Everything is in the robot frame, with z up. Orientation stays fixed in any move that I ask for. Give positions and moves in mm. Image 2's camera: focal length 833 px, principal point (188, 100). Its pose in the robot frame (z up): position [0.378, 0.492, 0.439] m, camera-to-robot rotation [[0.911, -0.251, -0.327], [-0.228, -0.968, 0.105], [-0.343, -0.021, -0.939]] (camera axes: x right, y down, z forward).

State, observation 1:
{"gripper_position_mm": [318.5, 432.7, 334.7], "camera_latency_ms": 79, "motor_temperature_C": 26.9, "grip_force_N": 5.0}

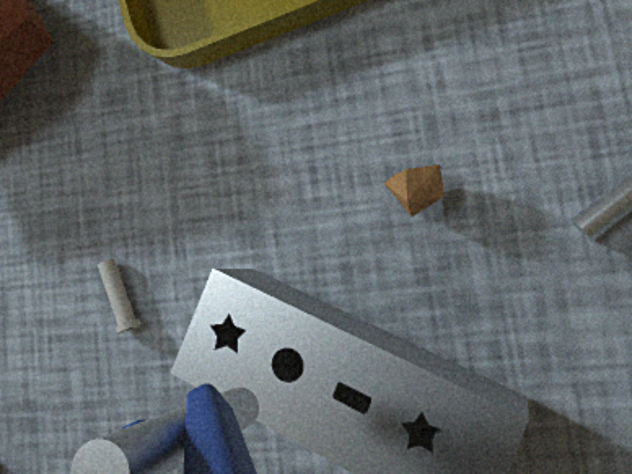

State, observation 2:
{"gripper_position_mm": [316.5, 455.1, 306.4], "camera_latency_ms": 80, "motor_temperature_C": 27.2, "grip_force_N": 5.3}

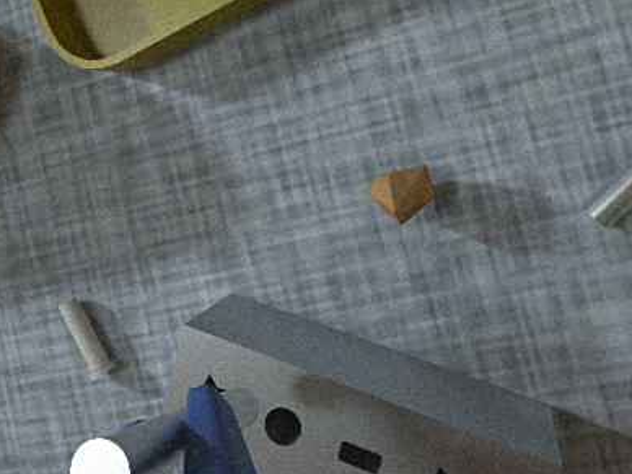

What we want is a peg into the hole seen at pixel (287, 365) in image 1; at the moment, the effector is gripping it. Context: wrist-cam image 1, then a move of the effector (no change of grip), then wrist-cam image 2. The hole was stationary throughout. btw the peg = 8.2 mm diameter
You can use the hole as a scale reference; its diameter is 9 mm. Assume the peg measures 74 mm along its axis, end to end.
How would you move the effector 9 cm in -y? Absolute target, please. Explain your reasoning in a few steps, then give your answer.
Now at [316.5, 455.1, 306.4]
Move by [0.0, -90.0, 0.0]
x: 316.5 + 0.0 = 316.5
y: 455.1 - 90.0 = 365.1
z: 306.4 + 0.0 = 306.4
Answer: [316.5, 365.1, 306.4]
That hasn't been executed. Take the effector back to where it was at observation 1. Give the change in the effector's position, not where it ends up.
[2.0, -22.4, 28.3]
